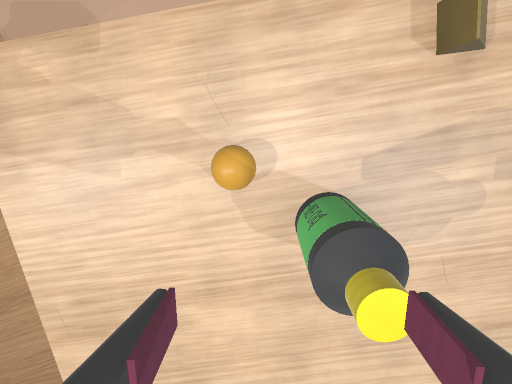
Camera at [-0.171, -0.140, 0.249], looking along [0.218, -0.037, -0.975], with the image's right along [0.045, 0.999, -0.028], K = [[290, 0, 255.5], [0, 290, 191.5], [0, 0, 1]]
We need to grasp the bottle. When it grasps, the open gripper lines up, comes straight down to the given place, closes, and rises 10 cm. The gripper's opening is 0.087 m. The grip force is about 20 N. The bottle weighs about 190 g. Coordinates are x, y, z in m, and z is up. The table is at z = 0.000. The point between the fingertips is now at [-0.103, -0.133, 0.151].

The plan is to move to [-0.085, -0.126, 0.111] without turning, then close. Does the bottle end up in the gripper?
No.

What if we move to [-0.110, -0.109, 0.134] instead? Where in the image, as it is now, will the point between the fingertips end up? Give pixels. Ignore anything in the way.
[341, 270]

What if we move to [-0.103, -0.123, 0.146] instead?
[315, 300]

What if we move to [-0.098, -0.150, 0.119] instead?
[250, 279]

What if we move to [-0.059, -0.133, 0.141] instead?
[290, 381]

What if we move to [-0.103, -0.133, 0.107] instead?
[282, 257]

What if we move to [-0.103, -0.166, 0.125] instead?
[214, 276]

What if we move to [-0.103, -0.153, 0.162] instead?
[234, 330]

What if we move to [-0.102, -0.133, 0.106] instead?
[282, 259]
